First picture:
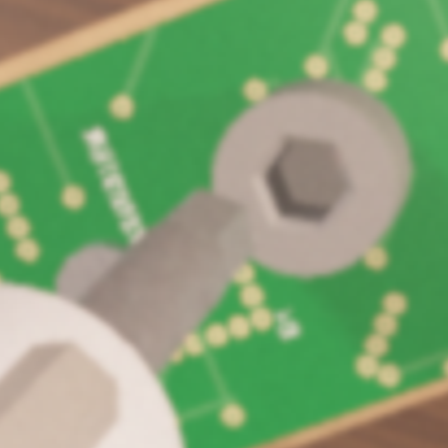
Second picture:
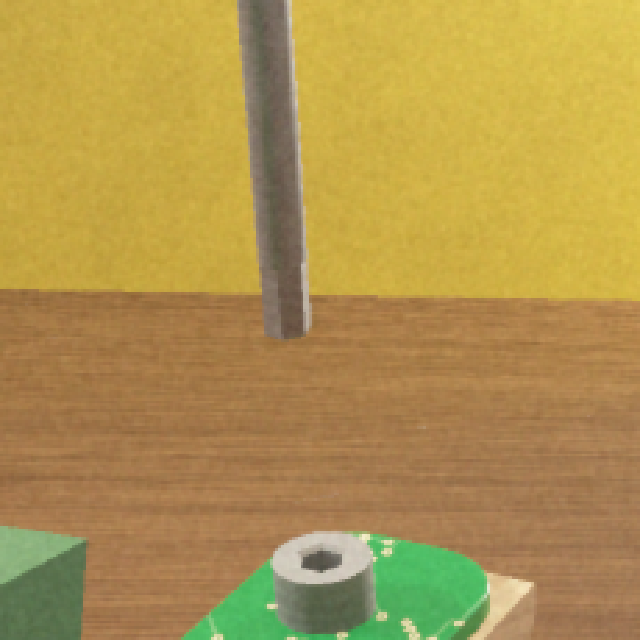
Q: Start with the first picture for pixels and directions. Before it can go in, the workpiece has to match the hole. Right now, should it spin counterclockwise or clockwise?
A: counterclockwise
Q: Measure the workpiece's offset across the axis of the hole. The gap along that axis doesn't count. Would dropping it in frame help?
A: Yes
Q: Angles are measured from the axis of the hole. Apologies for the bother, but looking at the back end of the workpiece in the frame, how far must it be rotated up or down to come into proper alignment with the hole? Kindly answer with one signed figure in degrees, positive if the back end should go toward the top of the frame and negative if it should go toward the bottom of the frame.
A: +3°
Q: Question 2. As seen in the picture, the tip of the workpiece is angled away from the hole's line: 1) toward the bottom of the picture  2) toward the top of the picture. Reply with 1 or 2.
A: 2
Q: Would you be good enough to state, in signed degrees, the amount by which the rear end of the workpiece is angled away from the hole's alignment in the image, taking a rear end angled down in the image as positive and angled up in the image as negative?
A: +3°
